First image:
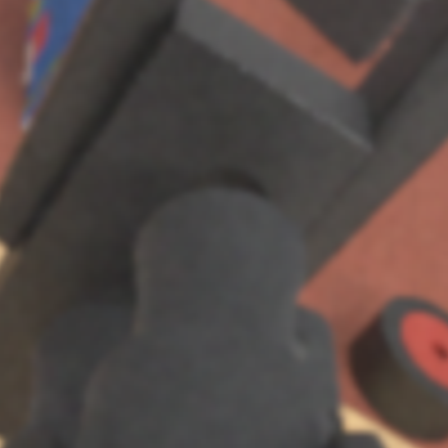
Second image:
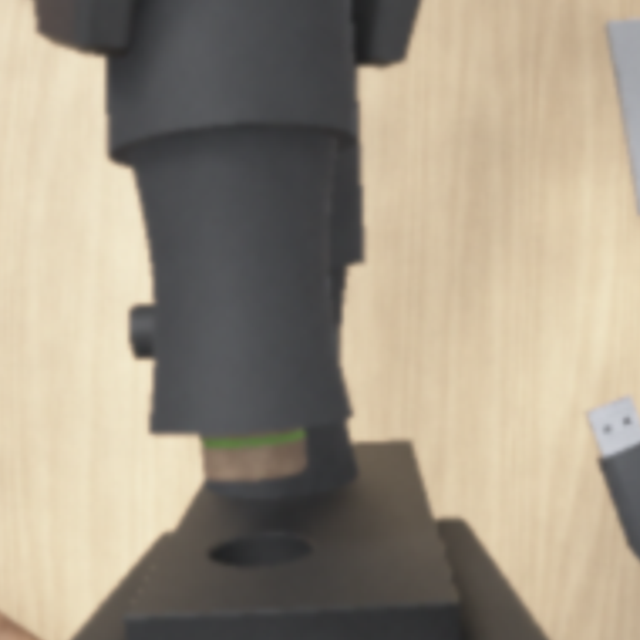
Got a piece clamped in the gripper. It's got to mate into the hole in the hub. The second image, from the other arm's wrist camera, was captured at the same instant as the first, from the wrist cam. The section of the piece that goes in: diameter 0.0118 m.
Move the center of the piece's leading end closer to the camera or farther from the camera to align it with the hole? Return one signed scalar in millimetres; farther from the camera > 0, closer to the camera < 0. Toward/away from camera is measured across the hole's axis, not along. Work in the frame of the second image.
0
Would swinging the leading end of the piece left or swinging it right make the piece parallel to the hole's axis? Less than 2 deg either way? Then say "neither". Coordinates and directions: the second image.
neither
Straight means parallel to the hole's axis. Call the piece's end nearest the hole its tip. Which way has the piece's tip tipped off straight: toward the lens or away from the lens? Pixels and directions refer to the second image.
Toward the lens, by 5°.
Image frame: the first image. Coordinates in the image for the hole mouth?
[225, 206]
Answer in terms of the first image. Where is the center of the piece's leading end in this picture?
[223, 238]
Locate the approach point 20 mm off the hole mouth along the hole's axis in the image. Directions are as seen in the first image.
[221, 279]
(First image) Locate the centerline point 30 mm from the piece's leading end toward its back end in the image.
[209, 379]
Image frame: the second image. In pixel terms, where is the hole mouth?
[260, 549]
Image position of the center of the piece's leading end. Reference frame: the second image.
[254, 472]
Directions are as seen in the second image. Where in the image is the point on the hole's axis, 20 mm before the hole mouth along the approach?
[248, 376]
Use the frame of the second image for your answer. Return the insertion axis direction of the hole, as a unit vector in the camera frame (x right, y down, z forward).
[0.04, 0.97, 0.24]
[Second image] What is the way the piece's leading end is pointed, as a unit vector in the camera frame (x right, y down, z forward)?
[0.06, 0.99, 0.15]
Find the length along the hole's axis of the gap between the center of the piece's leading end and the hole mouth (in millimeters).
9 mm
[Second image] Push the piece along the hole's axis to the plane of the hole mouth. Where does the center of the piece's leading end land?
[261, 549]
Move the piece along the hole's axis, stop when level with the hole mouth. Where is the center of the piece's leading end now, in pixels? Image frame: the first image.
[225, 206]
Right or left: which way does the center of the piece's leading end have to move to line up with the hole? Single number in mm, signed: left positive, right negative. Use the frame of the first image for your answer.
0
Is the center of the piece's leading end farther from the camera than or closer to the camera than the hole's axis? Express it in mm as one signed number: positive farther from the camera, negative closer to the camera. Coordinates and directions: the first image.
0
